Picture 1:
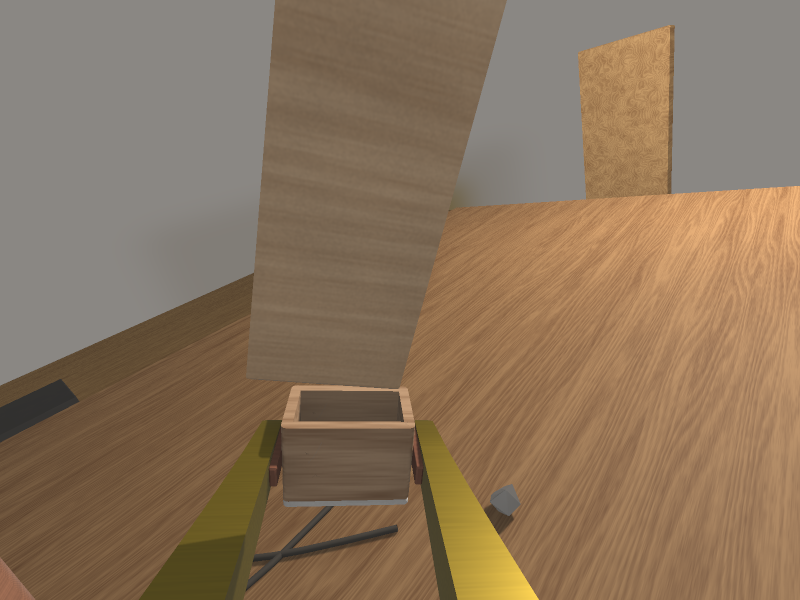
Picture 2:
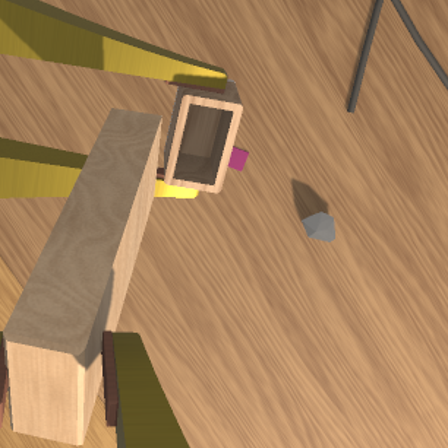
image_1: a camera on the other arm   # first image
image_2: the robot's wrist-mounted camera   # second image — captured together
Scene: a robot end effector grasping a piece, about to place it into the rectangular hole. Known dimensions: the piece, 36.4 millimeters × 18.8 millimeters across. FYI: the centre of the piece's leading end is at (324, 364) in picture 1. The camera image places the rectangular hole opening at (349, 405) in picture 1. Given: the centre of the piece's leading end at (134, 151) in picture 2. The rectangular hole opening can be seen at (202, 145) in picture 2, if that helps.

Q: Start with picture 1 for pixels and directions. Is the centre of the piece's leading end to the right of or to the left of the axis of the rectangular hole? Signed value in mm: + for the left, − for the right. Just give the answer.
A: 7.7
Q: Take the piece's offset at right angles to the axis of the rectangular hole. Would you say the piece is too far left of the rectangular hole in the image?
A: Yes
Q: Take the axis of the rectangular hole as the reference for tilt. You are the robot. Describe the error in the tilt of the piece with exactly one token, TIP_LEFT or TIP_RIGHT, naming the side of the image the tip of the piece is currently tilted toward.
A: TIP_LEFT
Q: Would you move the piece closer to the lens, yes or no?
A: No
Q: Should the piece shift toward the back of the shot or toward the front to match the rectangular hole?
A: Toward the back
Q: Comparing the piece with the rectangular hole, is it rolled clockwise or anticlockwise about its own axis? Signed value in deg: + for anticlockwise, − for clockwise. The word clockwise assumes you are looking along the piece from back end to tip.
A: 5
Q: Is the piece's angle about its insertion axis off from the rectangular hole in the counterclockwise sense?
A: Yes.
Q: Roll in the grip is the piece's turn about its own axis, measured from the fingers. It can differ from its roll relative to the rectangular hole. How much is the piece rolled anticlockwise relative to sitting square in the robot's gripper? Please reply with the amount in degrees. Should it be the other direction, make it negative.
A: 2
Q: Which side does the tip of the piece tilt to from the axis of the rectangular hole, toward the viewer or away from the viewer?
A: away
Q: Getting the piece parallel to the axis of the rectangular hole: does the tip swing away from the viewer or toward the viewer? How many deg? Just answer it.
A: toward, 8°
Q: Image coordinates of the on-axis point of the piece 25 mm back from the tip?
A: (340, 277)
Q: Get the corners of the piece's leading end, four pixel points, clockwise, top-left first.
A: (260, 340), (384, 352), (392, 389), (251, 379)
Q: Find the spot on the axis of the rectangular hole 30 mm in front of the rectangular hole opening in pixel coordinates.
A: (352, 327)
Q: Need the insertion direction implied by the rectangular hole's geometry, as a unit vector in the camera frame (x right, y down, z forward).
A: [-0.07, 0.94, 0.33]
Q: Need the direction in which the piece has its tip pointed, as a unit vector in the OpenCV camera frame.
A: [-0.22, 0.88, 0.42]
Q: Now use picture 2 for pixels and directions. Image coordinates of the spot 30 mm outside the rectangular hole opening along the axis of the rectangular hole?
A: (206, 177)
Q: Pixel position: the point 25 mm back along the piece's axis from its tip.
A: (120, 189)
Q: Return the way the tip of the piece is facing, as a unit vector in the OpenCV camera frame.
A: [0.19, -0.53, 0.83]
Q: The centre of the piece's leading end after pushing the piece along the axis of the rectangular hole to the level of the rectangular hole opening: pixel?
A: (137, 119)
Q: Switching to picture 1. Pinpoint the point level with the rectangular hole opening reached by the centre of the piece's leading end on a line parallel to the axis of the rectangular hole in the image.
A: (323, 464)
